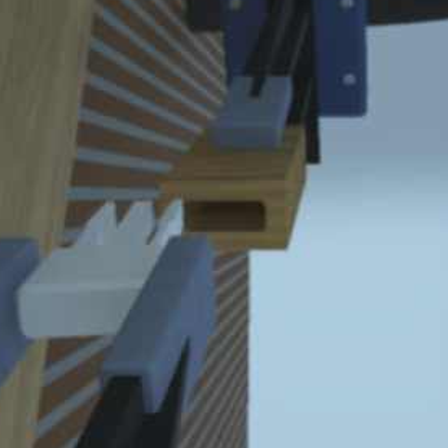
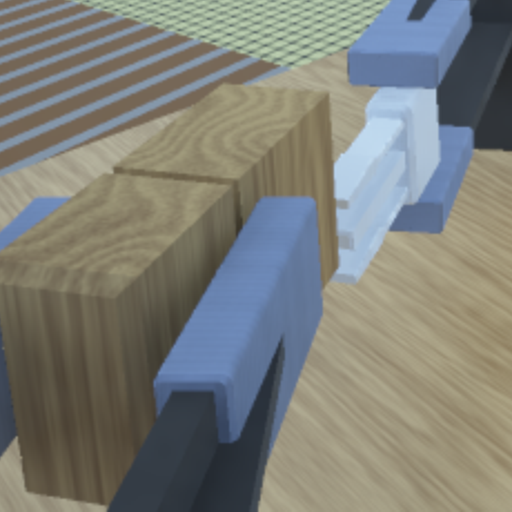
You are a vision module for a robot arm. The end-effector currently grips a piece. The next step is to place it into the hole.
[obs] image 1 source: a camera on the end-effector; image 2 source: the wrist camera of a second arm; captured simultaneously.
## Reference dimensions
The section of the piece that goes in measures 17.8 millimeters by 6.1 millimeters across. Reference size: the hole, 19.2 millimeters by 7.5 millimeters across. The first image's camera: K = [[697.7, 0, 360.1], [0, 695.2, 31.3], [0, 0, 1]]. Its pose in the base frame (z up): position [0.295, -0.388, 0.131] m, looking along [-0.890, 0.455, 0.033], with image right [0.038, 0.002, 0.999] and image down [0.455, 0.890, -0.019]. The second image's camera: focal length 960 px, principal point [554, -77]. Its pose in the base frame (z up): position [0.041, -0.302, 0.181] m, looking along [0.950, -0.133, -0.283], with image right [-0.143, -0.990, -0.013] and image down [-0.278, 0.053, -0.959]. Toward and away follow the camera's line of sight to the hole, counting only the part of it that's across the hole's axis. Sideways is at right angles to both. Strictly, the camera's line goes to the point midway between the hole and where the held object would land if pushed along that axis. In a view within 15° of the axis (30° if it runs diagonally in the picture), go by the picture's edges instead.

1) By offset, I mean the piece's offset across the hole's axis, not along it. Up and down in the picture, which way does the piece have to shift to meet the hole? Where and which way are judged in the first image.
Down
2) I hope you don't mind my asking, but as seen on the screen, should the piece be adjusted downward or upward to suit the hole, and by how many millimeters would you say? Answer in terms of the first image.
Downward, 3.8 mm
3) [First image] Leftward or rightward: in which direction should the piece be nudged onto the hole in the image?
Rightward
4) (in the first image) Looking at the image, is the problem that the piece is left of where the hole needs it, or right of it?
It's left of it.
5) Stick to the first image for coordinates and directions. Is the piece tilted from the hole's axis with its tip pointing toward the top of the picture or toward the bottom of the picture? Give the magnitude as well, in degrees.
0.8° down
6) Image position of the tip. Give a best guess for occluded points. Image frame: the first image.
[144, 213]
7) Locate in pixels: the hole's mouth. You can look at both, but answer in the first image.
[223, 216]
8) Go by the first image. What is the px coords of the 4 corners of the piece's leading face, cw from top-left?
[105, 201], [181, 198], [183, 225], [107, 229]
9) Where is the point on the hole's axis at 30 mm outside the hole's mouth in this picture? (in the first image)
[189, 281]
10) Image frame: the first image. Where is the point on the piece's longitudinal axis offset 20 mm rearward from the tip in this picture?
[119, 255]
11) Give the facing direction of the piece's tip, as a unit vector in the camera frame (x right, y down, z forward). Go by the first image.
[-0.07, -0.13, 0.99]
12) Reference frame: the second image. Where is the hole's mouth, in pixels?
[282, 176]
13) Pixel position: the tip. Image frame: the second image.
[334, 240]
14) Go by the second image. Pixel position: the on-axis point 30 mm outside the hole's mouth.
[358, 95]
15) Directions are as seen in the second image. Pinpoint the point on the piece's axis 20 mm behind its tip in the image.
[380, 172]
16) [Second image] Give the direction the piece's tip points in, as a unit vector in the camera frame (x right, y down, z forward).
[-0.20, 0.31, -0.93]
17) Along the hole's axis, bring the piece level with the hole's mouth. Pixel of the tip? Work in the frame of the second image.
[313, 269]
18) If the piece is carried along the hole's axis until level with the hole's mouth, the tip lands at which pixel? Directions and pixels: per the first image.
[156, 199]
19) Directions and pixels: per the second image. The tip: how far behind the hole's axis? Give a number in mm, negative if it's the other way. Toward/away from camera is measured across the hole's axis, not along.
9.3
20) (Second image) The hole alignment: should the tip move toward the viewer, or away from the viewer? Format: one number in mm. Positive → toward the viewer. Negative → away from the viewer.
9.3
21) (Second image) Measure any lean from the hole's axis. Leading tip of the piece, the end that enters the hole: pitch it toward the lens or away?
Toward the lens
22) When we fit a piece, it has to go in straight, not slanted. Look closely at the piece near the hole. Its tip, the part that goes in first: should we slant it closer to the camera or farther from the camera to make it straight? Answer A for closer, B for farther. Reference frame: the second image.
A
